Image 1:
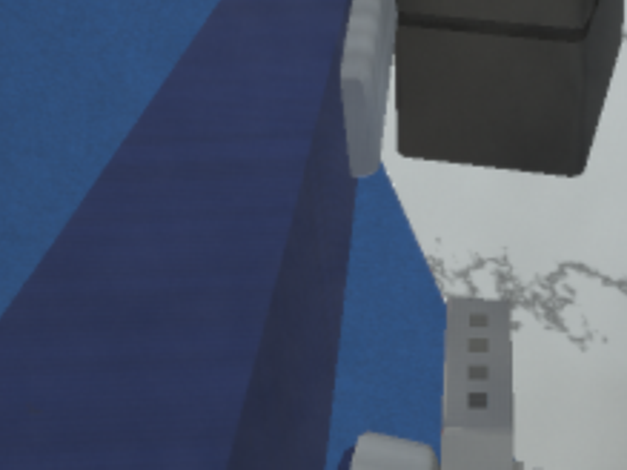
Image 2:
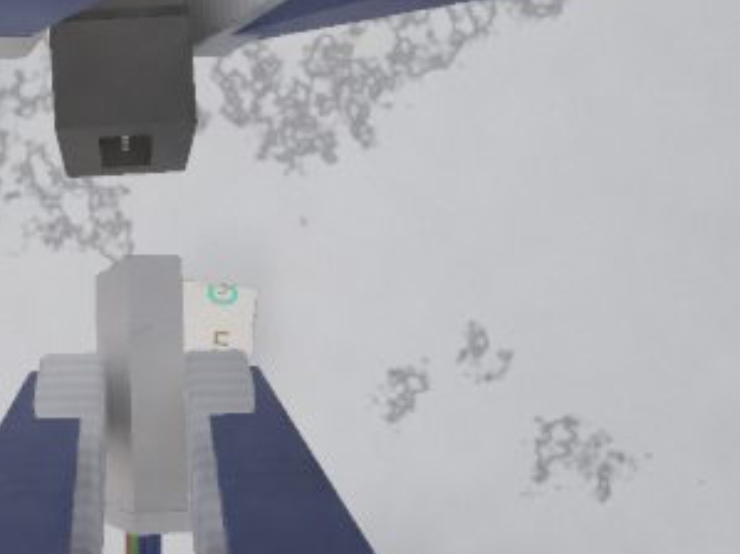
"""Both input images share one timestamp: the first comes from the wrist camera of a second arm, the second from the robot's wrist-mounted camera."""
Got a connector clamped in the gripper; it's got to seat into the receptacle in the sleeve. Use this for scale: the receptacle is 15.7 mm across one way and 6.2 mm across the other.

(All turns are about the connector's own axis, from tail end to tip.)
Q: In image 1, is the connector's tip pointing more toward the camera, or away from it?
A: Toward
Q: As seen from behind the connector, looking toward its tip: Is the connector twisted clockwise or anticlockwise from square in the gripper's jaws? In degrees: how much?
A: Clockwise, 15°
